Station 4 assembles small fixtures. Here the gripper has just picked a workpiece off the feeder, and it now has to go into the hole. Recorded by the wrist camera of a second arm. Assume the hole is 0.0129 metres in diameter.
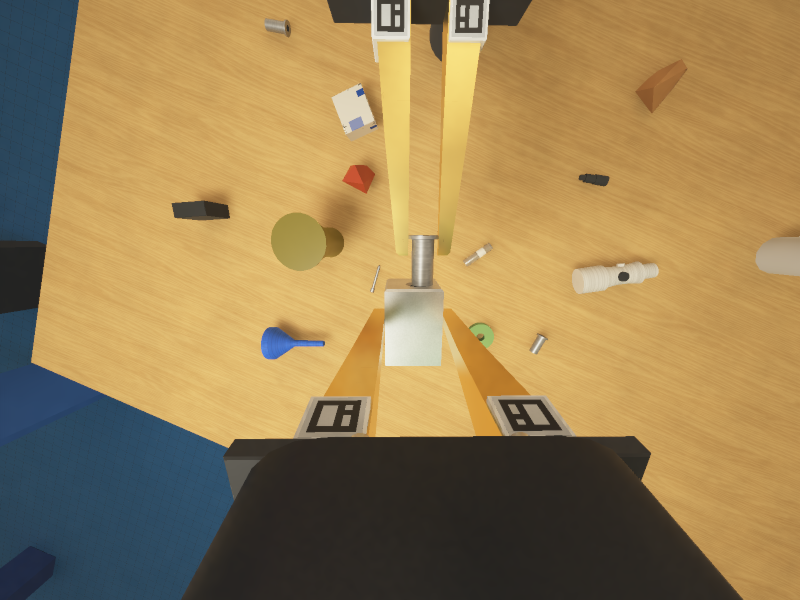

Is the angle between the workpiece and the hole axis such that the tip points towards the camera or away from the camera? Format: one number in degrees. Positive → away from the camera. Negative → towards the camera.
0

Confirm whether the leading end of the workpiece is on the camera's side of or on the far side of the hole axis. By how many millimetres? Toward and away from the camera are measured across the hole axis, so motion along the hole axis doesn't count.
Unclear from this view: somewhere between 11.0 mm to the camera's side and 3.0 mm to the far side. A closer look or another angle would help.
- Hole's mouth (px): (419, 284)
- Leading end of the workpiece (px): (422, 284)
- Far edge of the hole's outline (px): (419, 282)
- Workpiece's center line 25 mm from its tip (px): (423, 240)
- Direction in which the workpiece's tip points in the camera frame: [0.00, 0.97, 0.26]
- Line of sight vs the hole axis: 79°
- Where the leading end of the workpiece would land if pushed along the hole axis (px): (422, 284)
